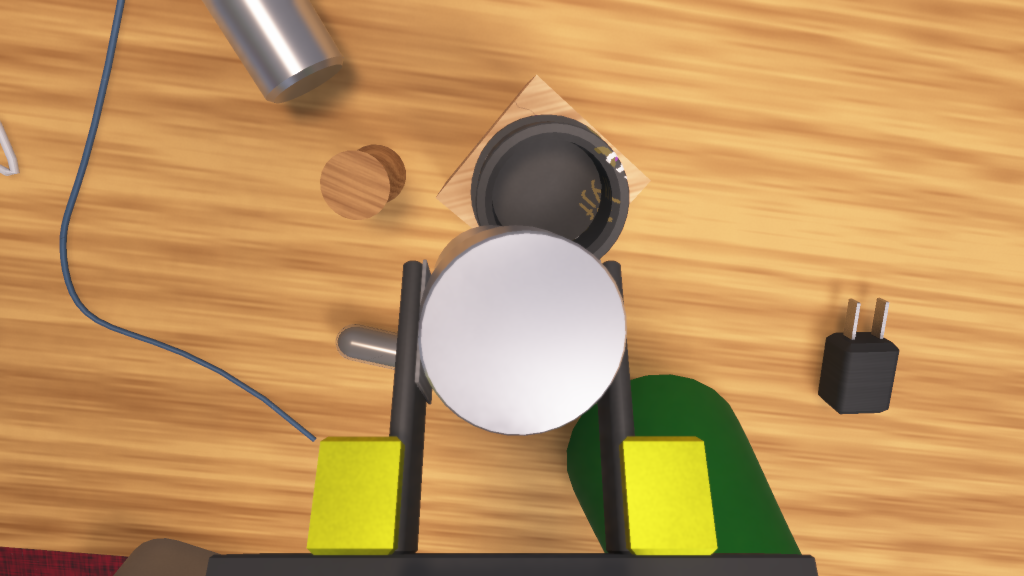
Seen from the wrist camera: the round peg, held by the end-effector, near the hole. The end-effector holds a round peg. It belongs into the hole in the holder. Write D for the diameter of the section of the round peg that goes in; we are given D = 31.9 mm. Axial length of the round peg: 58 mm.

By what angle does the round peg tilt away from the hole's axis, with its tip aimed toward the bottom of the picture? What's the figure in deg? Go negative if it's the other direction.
+6
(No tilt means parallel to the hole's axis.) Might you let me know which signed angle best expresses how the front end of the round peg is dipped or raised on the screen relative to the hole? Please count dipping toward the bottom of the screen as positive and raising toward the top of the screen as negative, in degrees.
+6°
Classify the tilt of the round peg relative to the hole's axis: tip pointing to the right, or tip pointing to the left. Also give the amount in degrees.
Left, 6°
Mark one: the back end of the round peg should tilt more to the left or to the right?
left
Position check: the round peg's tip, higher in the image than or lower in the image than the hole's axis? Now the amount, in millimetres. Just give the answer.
Lower, 20 mm
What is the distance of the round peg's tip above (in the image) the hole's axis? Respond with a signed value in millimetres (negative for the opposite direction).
-20
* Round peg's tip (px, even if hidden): x=490, y=282
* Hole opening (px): x=552, y=202
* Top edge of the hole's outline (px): x=554, y=139
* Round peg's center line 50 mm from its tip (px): x=518, y=326
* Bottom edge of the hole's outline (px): x=551, y=261
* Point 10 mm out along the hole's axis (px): x=556, y=207
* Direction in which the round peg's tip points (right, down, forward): [-0.15, -0.18, 0.97]
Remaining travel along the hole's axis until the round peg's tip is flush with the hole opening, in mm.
Hard to tell when looking along the axis: probably 2 to 20 mm. A side view would help.
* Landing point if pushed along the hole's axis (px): x=490, y=271
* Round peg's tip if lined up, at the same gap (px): x=557, y=208
